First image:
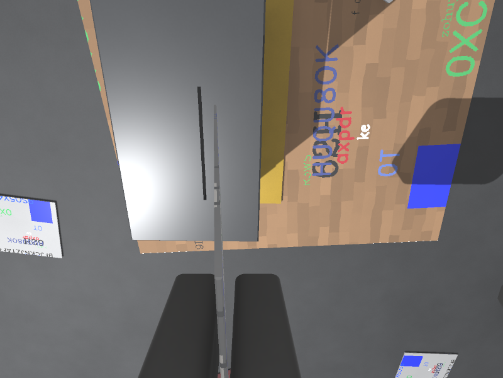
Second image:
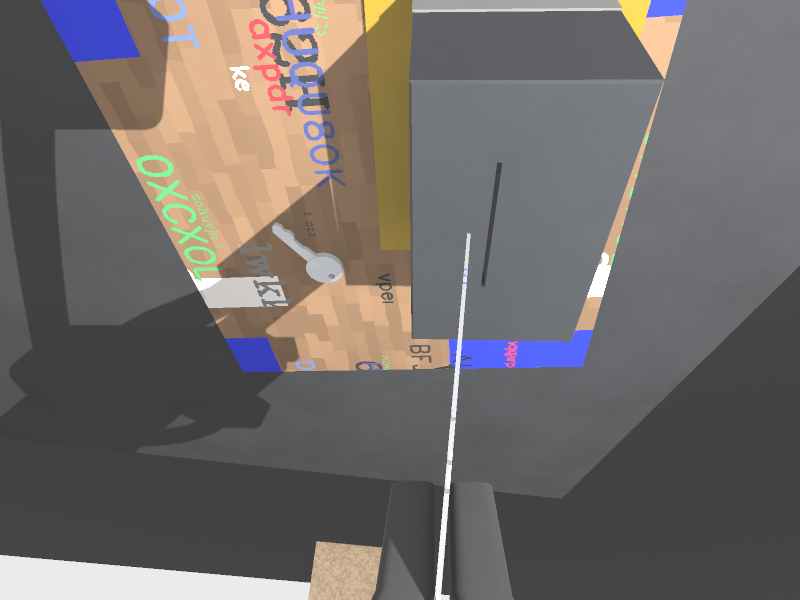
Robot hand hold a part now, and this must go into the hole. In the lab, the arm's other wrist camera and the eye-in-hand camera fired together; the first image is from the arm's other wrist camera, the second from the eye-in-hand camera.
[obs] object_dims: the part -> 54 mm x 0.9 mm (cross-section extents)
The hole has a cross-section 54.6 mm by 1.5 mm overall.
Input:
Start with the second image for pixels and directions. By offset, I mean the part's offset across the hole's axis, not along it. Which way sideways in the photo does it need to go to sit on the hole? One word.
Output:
right
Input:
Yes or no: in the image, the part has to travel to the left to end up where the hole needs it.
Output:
No
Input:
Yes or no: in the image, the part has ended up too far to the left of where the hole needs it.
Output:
Yes
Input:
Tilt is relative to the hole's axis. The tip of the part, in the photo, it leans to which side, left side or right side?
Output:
right
